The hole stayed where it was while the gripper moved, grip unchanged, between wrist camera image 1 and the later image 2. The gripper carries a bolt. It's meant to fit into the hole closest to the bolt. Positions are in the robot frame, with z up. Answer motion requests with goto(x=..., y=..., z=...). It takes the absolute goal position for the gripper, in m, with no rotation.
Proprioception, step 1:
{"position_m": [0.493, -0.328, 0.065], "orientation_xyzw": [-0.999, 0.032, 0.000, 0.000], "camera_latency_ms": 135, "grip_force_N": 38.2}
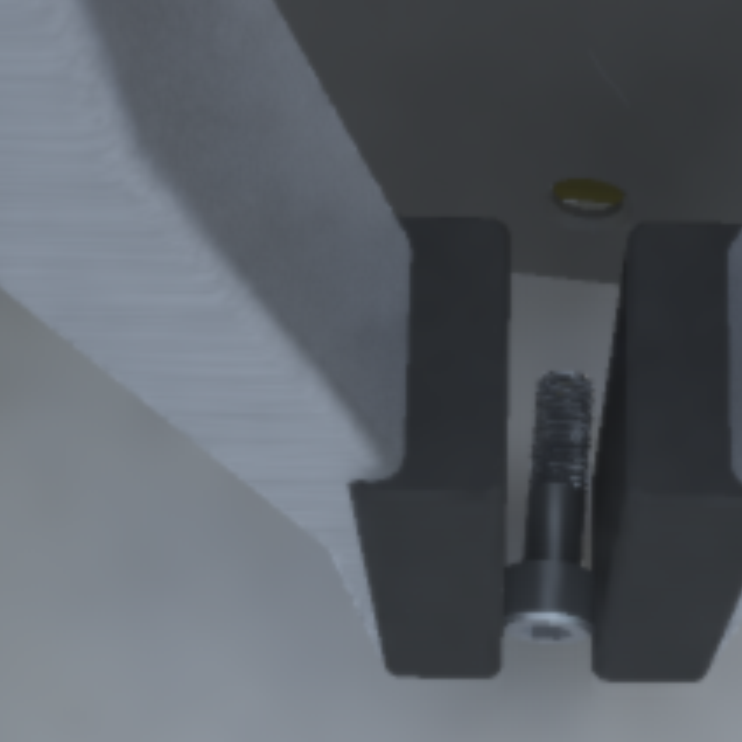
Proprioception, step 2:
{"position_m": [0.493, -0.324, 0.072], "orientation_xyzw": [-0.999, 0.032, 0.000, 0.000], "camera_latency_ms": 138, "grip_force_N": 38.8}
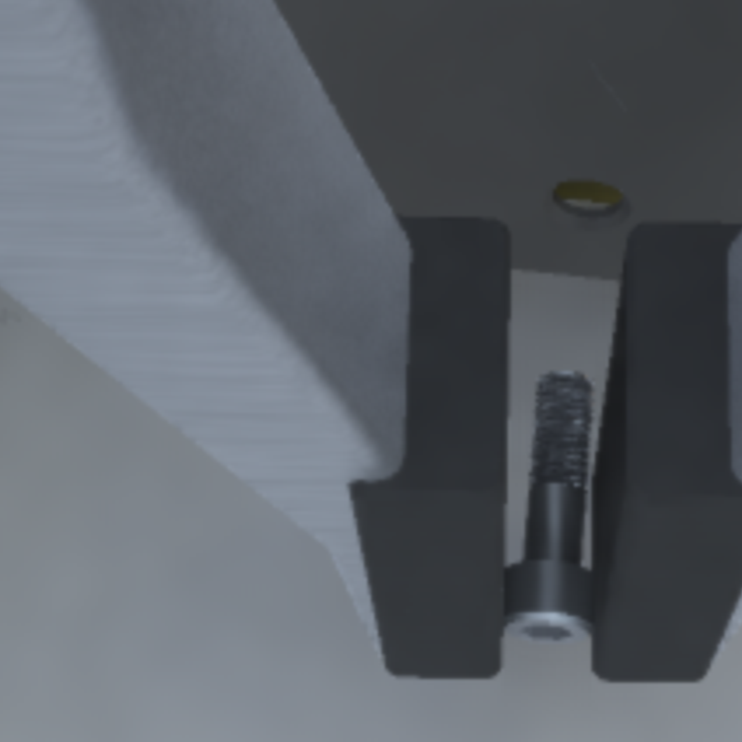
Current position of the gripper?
[0.493, -0.324, 0.072]

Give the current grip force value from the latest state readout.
38.8 N

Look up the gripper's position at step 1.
[0.493, -0.328, 0.065]
